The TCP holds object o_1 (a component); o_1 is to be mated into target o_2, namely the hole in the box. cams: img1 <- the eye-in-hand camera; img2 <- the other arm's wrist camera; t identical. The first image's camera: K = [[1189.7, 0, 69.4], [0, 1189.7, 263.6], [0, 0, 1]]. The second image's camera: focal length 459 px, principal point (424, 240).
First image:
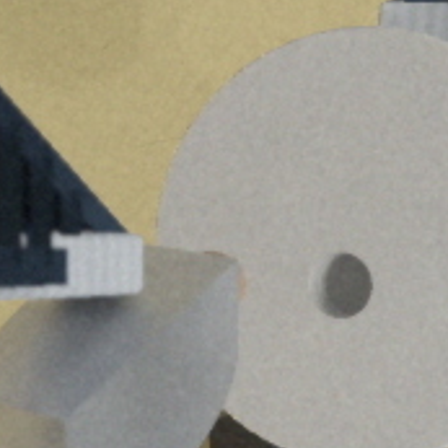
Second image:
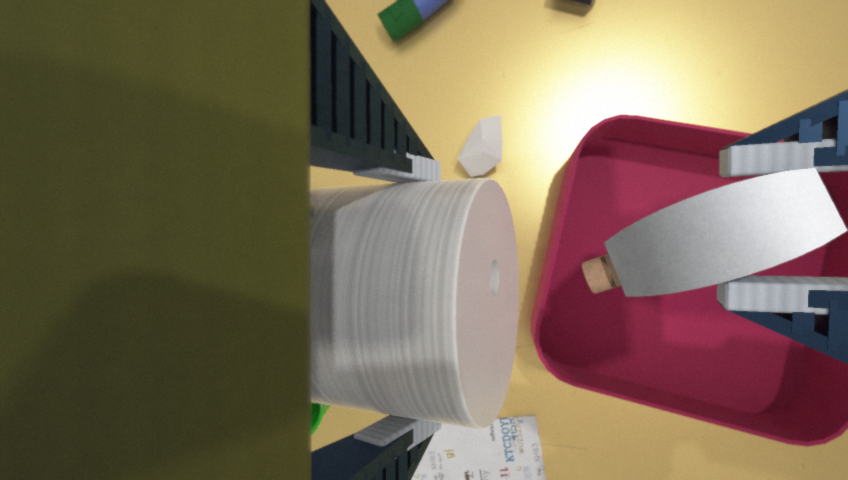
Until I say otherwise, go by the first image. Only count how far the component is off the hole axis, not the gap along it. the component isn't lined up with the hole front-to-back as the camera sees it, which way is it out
back, away from the camera
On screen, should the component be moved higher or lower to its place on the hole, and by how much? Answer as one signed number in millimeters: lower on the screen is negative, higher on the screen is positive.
-1.3 mm
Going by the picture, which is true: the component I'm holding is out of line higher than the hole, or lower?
higher
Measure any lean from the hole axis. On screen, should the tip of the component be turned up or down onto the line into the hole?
down
